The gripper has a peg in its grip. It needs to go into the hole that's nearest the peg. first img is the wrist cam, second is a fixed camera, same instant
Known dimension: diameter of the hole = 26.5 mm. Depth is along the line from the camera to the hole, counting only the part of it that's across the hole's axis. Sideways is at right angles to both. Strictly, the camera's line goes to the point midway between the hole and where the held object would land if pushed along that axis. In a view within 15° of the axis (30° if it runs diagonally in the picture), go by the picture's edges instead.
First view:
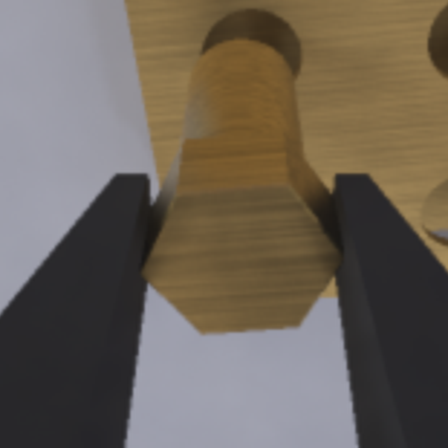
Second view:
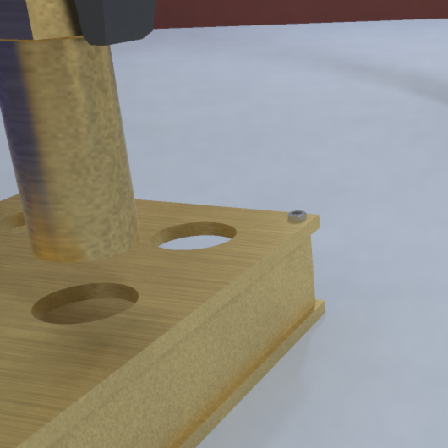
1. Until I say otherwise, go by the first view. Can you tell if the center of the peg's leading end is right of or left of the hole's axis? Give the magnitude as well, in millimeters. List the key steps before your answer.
Tip at [241, 90], hole at [251, 58]
Gap along the axis ≈ 16.0 mm
Pushed straight in, it lands at [241, 64]
Its miss has a component of 10.1 px left
Scale that way ≈ 3.82 px/mm
Offset = 10.1 / 3.82 = 2.6 mm
Answer: left, 2.6 mm

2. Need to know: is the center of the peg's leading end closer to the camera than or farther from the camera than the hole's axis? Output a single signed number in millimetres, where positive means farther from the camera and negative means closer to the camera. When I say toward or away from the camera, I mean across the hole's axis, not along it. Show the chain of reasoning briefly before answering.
The first view: tip at [241, 90], hole at [251, 58]
The second view: tip at [87, 243], hole at [86, 302]
Let g be the gap along the axis, d the offset away from the first view's camera, and s the offset to the right in the first view
s ≈ -2.6 mm
In the first view it looks 7.5 mm out along the axis: 0.38 g + 0.92 d + 0.02 s = 7.5
In the second view it looks 14.6 mm out along the axis: 0.93 g + 0.26 d + 0.26 s = 14.6
Solving: g = 16.0 mm, d = 1.6 mm
Answer: 1.6
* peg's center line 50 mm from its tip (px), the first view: [241, 202]
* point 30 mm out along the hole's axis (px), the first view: [253, 110]
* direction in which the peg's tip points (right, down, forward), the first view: [0.00, -0.56, 0.83]
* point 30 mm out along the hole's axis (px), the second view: [64, 191]
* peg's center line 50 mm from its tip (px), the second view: [48, 38]
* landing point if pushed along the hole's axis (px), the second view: [98, 301]
